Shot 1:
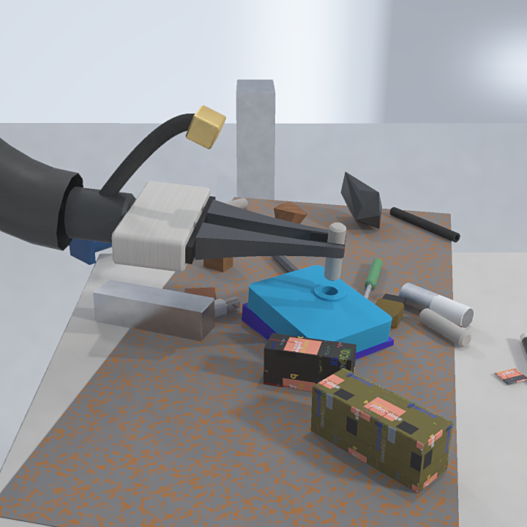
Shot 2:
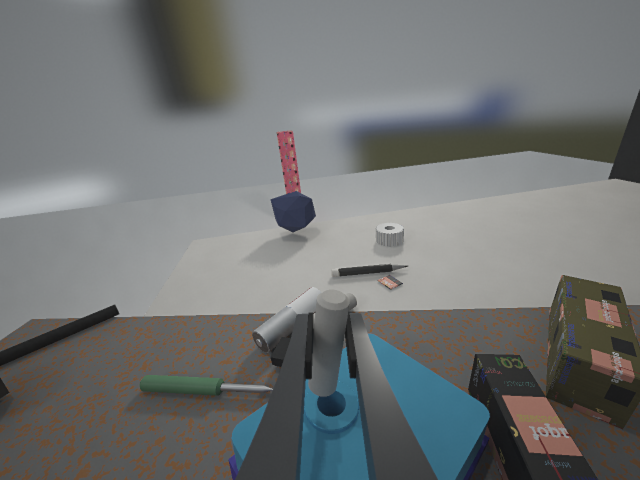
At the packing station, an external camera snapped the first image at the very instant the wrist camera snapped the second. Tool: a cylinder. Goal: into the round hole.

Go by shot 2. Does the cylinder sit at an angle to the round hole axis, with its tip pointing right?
No
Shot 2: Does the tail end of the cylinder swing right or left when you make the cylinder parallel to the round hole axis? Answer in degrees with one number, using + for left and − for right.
5.9
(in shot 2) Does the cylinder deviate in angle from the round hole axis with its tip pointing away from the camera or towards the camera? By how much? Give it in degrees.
Away, 0.6°
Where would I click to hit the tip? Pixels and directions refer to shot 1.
[331, 277]
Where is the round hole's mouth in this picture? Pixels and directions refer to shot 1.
[329, 290]
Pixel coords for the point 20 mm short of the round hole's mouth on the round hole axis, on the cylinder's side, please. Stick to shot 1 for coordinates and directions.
[332, 271]
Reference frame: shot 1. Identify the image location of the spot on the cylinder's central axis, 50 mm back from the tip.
[337, 230]
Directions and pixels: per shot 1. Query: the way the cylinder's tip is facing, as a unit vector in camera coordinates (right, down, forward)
[-0.04, 0.82, 0.58]
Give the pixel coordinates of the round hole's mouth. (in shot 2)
[331, 402]
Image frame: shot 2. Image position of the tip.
[322, 386]
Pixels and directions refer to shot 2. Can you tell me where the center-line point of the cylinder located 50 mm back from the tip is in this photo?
[332, 304]
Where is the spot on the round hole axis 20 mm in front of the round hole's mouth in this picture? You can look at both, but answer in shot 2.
[331, 373]
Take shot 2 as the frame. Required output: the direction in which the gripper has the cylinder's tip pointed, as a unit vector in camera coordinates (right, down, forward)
[-0.10, 0.93, 0.36]
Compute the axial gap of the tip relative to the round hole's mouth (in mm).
11 mm
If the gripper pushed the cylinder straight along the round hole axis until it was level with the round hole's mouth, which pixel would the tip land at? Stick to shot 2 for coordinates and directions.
[322, 402]
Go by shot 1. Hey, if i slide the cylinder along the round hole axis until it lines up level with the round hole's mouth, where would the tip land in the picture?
[330, 288]
